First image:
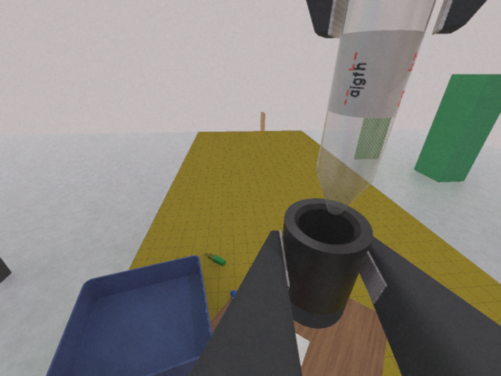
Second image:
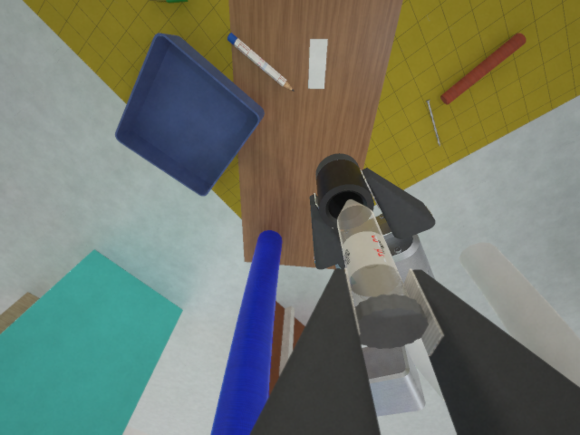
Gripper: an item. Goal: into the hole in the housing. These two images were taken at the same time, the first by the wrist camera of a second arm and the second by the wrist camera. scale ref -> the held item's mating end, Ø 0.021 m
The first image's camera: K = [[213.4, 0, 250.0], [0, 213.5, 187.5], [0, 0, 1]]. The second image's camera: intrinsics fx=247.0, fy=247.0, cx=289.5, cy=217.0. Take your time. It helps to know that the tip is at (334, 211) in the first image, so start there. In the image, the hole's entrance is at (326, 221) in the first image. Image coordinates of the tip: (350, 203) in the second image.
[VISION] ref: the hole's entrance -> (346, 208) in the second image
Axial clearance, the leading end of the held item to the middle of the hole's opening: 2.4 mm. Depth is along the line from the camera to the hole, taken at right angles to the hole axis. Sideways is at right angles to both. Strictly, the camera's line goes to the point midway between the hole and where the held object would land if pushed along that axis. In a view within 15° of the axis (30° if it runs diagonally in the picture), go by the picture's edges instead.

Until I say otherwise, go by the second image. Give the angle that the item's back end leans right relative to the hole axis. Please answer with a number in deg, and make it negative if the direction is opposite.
0
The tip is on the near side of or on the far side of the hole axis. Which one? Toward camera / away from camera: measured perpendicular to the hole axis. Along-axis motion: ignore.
Near side
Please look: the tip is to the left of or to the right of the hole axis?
Right
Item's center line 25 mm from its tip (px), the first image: (348, 157)
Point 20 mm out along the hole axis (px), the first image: (336, 179)
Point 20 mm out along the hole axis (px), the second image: (351, 227)
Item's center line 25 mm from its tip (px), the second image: (357, 227)
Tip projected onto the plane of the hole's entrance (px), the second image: (349, 201)
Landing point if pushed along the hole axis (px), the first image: (333, 215)
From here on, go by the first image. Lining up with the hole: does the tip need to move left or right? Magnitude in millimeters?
2.0 mm left
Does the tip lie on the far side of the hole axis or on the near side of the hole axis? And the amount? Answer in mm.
5.5 mm to the far side
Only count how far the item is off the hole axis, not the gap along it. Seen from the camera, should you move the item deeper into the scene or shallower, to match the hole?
Shallower
